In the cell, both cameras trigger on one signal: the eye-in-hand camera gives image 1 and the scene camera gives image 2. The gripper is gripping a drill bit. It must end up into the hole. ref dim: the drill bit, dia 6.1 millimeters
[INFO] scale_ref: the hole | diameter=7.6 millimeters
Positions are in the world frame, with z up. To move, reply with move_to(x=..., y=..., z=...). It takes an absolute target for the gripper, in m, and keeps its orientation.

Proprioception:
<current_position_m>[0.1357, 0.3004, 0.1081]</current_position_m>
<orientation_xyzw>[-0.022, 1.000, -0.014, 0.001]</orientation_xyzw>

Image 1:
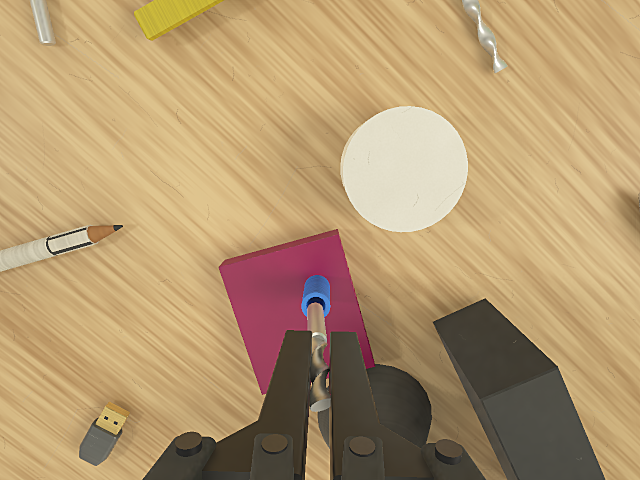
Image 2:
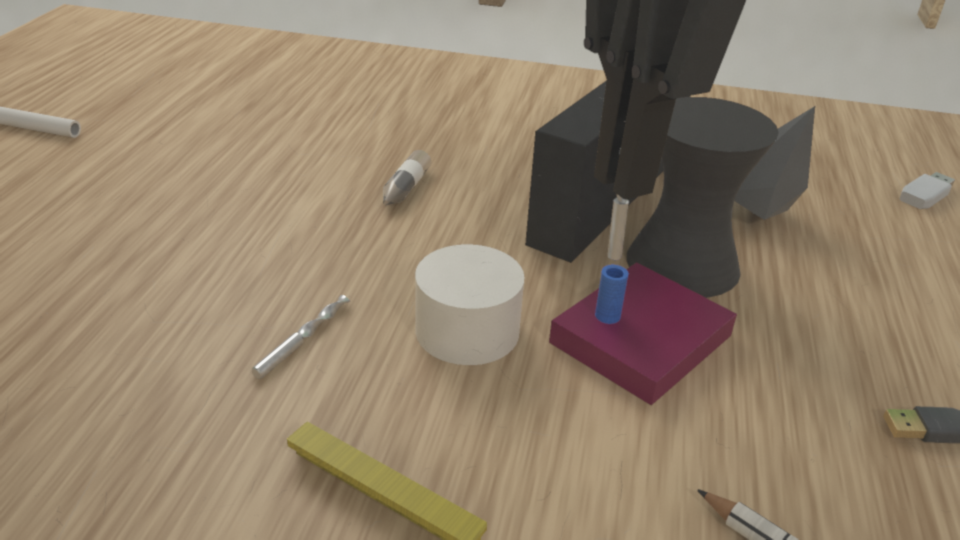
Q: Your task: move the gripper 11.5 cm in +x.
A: move_to(x=0.2507, y=0.3004, z=0.1081)
